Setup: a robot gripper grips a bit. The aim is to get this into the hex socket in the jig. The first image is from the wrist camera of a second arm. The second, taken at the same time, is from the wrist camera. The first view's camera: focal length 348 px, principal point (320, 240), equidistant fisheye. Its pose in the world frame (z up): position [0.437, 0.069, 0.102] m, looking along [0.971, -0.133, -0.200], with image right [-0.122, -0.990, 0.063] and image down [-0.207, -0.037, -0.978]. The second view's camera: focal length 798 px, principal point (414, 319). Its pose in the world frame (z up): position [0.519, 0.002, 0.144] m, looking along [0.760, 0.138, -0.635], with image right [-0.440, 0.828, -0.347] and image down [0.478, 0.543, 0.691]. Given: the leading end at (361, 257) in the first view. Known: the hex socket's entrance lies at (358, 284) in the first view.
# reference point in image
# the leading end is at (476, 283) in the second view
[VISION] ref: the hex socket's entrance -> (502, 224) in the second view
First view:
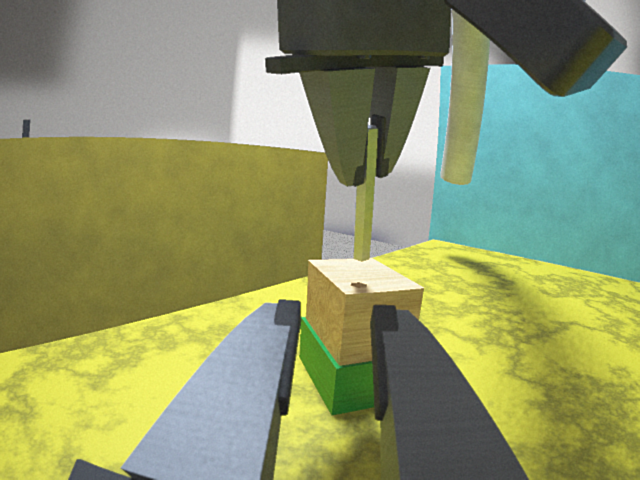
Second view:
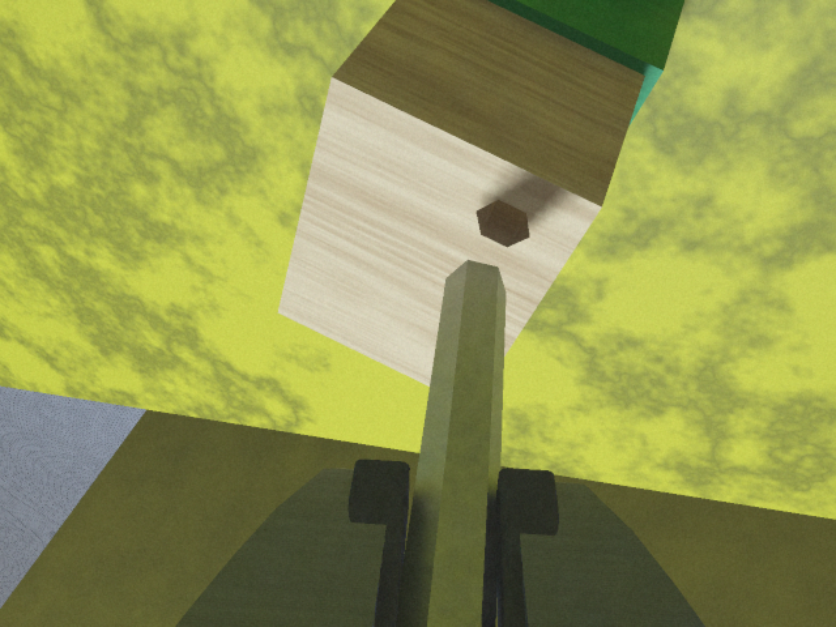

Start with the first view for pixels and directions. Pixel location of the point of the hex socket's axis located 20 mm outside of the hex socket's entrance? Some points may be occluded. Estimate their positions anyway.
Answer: (362, 248)
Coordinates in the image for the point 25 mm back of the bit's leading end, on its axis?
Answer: (363, 213)
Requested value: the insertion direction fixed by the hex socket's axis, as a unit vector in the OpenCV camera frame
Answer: [-0.06, 0.98, 0.20]
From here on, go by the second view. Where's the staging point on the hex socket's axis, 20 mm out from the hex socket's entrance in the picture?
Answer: (466, 305)
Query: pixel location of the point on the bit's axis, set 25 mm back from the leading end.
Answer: (467, 386)
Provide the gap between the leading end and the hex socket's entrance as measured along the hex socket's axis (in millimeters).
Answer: 15
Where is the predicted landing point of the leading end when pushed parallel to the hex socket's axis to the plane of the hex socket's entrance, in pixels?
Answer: (503, 224)
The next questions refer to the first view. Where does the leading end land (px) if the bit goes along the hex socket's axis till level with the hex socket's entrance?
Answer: (358, 284)
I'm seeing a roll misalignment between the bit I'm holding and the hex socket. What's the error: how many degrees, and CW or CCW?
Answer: 7° CCW
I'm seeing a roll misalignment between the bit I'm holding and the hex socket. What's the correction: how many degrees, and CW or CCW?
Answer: 7° CW
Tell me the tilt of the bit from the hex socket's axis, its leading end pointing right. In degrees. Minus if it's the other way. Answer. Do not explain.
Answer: 1
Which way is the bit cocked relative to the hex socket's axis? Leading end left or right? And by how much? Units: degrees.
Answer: 1° right
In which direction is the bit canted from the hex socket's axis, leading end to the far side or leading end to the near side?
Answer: far side
